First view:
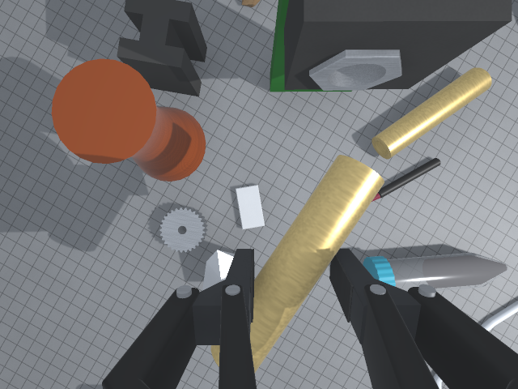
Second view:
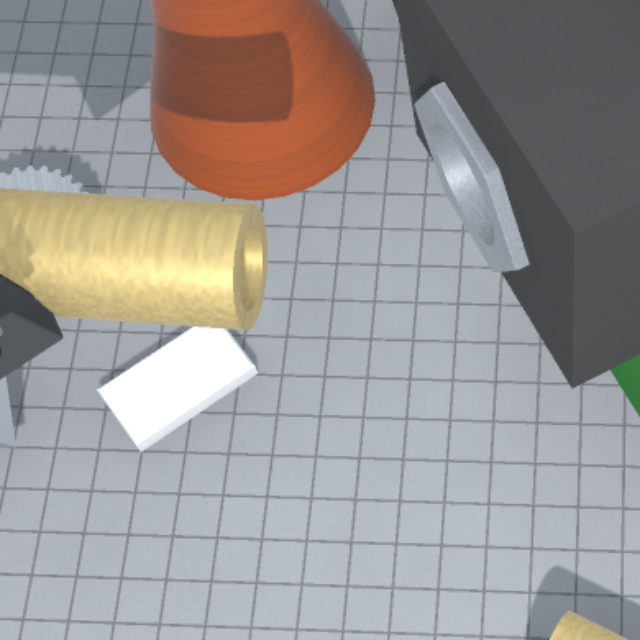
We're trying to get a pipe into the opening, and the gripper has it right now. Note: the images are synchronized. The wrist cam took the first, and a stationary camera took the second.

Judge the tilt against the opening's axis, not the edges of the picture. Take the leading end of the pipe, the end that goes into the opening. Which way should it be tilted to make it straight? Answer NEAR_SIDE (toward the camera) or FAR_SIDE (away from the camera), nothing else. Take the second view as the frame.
FAR_SIDE

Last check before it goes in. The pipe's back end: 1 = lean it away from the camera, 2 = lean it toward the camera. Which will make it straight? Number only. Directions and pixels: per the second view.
2

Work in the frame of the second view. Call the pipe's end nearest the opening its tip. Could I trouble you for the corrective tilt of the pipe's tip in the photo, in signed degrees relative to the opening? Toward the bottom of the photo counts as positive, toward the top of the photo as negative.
-28°

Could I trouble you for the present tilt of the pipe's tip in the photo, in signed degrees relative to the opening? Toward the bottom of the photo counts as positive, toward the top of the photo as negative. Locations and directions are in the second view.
+28°

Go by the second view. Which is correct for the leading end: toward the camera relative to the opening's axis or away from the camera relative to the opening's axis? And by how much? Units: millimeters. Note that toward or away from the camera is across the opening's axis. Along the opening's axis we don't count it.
Toward, 4 mm
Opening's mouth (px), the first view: x=355, y=76
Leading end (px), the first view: x=360, y=169
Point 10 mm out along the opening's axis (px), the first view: x=355, y=99
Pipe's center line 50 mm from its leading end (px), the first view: x=293, y=268
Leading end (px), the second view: x=251, y=267
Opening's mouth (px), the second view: x=463, y=184
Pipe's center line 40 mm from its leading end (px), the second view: x=24, y=252
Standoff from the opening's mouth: 40 mm
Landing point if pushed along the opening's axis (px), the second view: x=461, y=168
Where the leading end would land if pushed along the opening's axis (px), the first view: x=359, y=71
